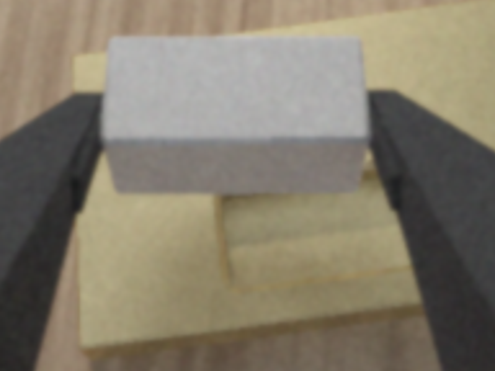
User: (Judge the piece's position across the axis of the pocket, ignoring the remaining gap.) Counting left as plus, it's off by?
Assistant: 16.1 mm
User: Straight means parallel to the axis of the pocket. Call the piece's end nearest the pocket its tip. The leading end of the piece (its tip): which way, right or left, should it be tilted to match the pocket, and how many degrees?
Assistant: Right, 5°
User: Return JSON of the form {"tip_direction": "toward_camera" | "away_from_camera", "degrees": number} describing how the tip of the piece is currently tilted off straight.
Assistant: {"tip_direction": "toward_camera", "degrees": 3}
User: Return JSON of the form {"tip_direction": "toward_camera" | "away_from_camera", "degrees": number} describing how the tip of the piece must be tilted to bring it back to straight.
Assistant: {"tip_direction": "away_from_camera", "degrees": 3}
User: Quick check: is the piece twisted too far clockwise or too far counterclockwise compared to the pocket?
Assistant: clockwise
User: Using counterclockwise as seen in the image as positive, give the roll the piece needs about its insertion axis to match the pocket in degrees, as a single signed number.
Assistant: 6
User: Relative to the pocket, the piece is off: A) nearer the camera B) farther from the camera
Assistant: B
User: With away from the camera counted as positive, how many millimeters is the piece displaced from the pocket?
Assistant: 3.3 mm
